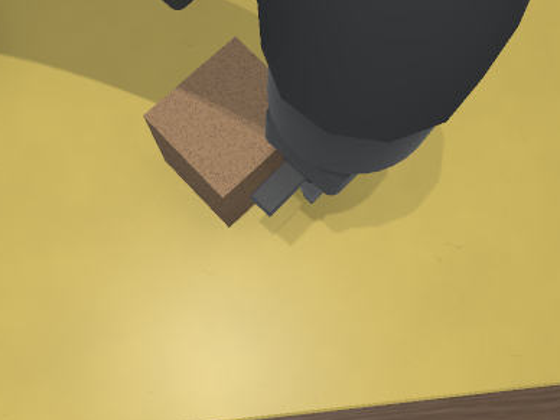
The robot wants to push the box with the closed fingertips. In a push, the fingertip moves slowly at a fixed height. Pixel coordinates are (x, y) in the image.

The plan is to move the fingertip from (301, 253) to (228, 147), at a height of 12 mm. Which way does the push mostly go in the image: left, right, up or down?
up

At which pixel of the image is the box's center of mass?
(232, 139)

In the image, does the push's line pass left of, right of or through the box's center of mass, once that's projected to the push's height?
Through it

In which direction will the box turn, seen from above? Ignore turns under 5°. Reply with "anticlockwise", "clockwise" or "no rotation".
no rotation
